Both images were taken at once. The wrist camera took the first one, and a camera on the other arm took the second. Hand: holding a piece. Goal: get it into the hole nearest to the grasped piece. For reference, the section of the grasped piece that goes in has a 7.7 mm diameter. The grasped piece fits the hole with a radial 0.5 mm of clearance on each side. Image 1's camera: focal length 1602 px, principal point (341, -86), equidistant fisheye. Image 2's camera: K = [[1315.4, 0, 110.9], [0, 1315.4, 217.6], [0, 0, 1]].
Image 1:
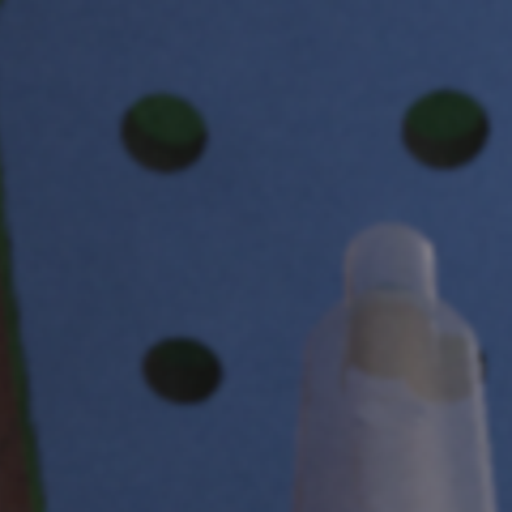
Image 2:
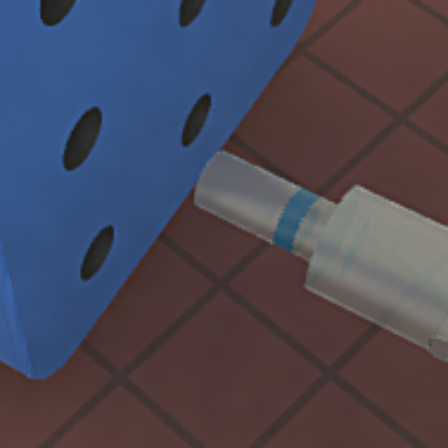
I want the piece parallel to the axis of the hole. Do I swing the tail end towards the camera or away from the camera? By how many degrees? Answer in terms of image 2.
0.0°

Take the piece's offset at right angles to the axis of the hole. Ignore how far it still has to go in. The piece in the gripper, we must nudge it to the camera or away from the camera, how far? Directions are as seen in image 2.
To the camera, 8.0 mm.

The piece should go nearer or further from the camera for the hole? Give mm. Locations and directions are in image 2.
Nearer, 8.0 mm.

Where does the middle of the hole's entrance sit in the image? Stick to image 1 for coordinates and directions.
(445, 130)

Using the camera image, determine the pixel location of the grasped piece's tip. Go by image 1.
(389, 259)

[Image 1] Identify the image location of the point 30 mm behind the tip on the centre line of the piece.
(392, 453)

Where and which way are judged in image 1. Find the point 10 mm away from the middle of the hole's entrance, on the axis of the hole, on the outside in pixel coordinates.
(449, 174)

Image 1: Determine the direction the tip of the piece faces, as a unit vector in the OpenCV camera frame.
[0.02, -0.28, 0.96]

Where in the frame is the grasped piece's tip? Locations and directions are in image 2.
(208, 177)

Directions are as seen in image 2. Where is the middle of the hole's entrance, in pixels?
(82, 139)

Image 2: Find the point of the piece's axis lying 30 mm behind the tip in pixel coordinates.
(428, 284)

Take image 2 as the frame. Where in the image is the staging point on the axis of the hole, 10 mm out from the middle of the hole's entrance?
(151, 173)

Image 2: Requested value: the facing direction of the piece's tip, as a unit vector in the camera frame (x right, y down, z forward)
[-0.84, -0.43, 0.34]

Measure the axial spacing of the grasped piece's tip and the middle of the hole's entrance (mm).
14.4 mm

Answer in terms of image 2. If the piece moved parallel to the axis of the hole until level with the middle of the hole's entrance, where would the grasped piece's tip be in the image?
(112, 131)

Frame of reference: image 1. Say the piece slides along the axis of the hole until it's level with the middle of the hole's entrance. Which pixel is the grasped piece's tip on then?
(388, 189)
